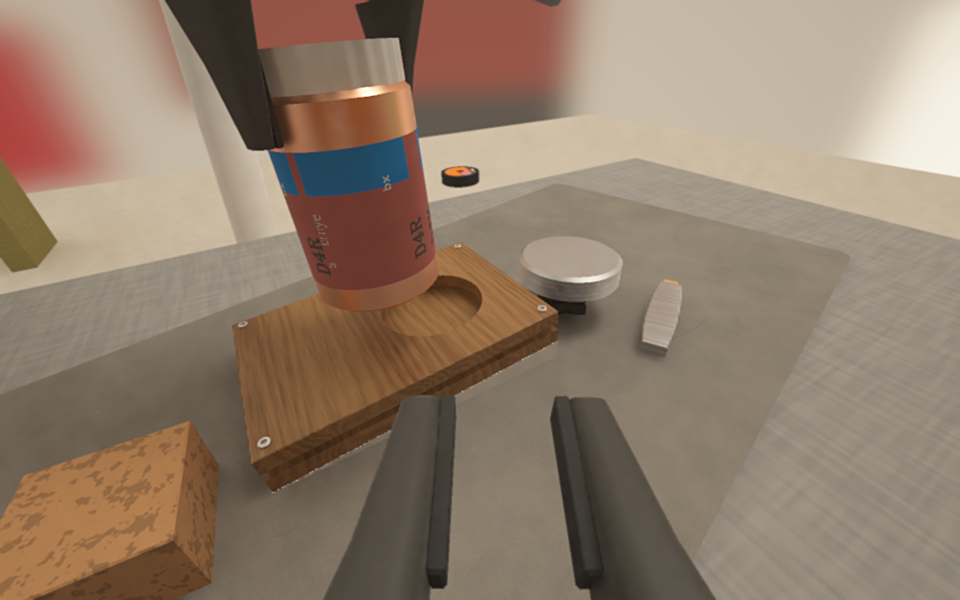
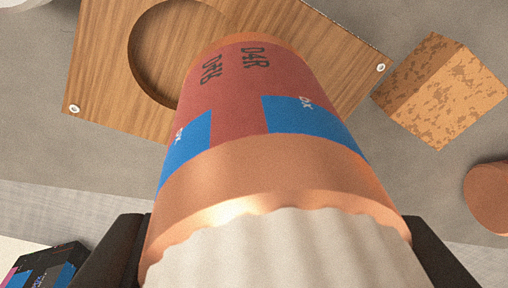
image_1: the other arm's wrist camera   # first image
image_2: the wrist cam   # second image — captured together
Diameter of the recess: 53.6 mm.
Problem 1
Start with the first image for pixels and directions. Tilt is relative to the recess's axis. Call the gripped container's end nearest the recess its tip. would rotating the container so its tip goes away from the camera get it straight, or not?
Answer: yes
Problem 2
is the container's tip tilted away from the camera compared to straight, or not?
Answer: no
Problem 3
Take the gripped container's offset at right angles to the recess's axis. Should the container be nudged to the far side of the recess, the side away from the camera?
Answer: Yes
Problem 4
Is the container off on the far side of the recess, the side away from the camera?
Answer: No
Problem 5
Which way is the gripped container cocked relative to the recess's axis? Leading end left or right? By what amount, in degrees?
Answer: Left, 1°
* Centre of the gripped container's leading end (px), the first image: (381, 281)
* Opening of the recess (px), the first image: (431, 302)
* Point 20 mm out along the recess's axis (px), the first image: (425, 270)
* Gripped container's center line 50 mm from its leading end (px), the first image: (352, 167)
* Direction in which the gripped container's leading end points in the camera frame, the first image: [0.08, 0.84, 0.54]
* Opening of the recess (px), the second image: (189, 63)
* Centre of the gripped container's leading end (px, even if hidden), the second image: (248, 97)
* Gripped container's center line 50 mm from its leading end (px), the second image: (262, 187)
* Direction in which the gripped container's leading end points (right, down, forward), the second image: [-0.09, -0.62, 0.78]
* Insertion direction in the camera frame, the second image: [-0.14, -0.61, 0.78]
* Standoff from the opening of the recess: 27.3 mm
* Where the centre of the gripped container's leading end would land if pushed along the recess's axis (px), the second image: (241, 70)
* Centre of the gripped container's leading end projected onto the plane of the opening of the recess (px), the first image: (394, 327)
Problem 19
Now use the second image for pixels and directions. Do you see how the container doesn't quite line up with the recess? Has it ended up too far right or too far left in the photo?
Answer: It's ended up too far right.
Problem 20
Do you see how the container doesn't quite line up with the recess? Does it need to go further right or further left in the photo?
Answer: It needs to go further left.
